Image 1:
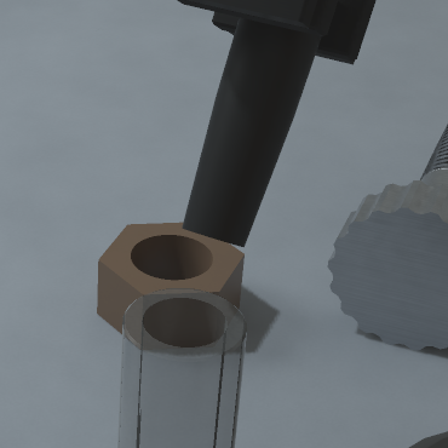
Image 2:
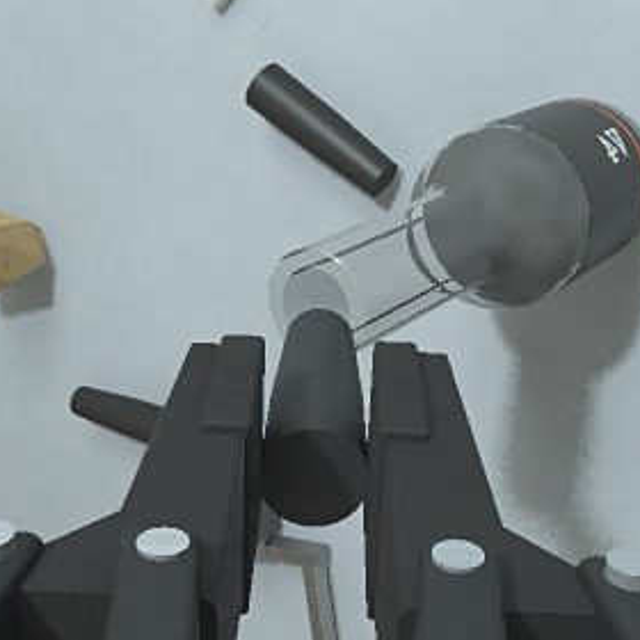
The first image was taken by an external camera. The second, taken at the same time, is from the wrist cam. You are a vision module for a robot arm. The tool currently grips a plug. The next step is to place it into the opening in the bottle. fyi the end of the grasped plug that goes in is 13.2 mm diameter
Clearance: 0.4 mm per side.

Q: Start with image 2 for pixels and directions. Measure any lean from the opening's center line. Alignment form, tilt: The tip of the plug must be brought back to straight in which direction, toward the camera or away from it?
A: The tip must be brought back 28° toward the camera.
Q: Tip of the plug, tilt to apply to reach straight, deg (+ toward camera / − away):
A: 28°
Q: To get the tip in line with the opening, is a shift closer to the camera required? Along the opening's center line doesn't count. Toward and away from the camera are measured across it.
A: no
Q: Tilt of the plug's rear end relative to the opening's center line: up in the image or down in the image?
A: down
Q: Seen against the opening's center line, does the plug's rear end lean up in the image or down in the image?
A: down
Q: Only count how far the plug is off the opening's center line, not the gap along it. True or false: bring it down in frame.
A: False
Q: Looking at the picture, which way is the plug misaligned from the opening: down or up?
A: Down
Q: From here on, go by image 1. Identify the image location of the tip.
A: (212, 237)
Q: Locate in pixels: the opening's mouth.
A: (184, 322)
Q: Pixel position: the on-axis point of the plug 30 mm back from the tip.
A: (269, 62)
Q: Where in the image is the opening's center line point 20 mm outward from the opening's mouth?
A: (192, 219)
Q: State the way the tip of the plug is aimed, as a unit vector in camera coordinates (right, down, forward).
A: [-0.29, 0.95, 0.10]
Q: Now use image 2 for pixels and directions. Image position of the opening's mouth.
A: (315, 307)
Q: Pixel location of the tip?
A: (319, 339)
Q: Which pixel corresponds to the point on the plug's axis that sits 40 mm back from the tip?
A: (314, 460)
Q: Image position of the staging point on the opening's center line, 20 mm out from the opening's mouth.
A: (243, 342)
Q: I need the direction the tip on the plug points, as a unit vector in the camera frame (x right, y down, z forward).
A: [0.02, -0.40, 0.91]
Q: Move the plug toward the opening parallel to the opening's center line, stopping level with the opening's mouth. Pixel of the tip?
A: (359, 319)
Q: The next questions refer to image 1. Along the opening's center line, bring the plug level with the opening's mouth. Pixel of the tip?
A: (208, 295)
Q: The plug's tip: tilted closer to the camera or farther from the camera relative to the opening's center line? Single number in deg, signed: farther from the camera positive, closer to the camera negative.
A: -31
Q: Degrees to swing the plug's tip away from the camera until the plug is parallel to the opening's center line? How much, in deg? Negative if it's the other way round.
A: 31
